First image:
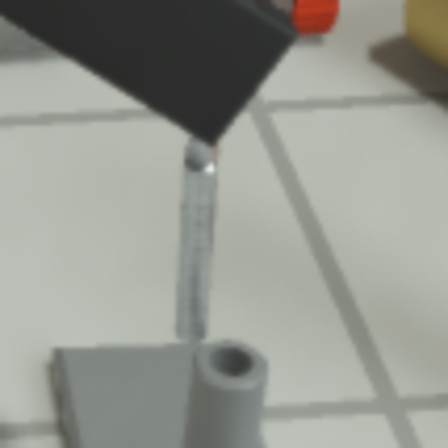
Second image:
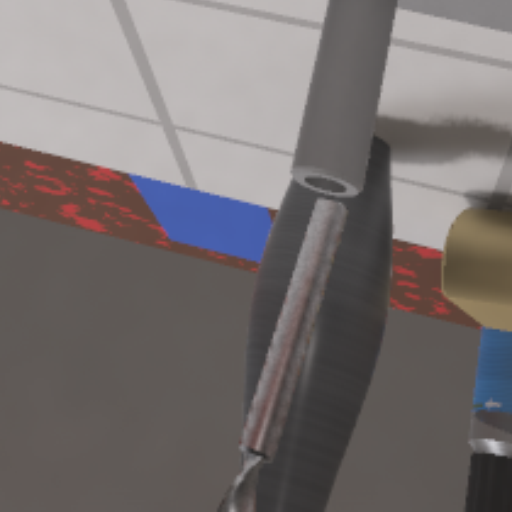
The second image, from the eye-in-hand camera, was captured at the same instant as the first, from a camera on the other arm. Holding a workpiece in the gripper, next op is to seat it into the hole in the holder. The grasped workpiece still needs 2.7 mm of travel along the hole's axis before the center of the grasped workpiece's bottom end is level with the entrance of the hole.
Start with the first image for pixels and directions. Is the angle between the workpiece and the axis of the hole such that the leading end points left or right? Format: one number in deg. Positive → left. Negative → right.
-2
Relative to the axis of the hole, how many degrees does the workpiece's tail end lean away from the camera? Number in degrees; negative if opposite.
-7
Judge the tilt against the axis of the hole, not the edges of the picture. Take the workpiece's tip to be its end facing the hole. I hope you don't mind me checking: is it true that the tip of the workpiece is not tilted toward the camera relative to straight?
Yes
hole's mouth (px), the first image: (231, 361)
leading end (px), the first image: (190, 333)
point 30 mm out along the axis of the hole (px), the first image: (266, 101)
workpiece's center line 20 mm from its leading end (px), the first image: (199, 177)
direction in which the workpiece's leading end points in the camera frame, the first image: [0.06, 0.76, 0.65]
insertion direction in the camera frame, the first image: [-0.01, 0.82, 0.57]
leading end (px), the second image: (333, 203)
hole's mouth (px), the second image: (325, 184)
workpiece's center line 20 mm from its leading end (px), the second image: (263, 428)
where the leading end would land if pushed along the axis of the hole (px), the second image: (338, 176)
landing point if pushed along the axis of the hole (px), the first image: (188, 355)
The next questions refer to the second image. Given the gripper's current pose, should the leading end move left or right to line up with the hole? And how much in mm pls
left, 1.1 mm
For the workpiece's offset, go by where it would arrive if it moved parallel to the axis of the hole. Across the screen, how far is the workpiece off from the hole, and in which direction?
1.1 mm to the right
